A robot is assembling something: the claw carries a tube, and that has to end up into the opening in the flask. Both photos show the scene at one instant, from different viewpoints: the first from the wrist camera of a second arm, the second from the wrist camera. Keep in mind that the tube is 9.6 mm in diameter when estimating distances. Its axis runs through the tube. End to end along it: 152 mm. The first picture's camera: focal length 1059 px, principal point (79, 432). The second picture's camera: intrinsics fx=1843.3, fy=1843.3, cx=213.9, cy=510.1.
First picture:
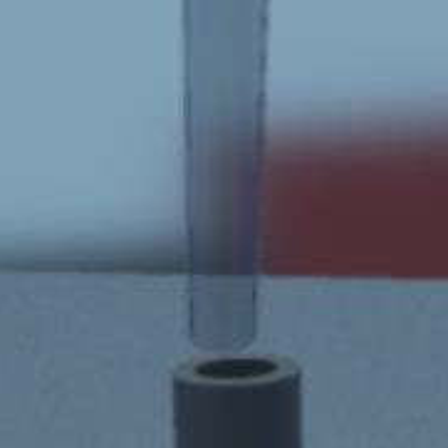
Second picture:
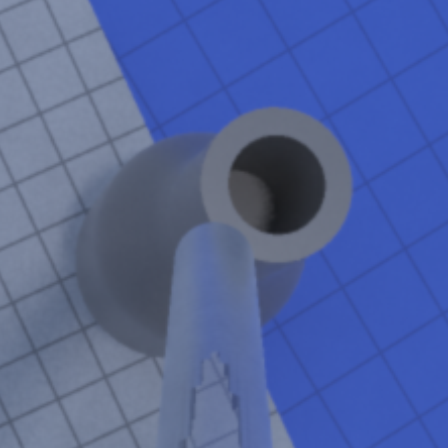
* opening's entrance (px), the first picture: (235, 368)
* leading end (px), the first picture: (221, 333)
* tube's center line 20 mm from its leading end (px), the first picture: (223, 198)
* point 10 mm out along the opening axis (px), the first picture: (233, 303)
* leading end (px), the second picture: (214, 261)
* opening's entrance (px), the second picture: (277, 184)
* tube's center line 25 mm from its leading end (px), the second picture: (214, 308)
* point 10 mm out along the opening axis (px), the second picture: (293, 173)
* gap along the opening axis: 8.5 mm
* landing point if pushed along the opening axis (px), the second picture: (203, 268)
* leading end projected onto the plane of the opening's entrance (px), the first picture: (223, 394)

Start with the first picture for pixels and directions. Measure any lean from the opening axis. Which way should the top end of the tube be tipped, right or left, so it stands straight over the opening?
It should be tipped left.

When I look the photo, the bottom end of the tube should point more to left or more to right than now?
right

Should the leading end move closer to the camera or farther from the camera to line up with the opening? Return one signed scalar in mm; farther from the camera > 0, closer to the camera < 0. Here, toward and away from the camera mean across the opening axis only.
14.2

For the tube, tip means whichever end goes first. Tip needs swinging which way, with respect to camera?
Toward the camera.

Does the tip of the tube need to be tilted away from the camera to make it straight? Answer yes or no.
no

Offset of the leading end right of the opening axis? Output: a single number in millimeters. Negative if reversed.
-1.8

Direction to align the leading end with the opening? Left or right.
right
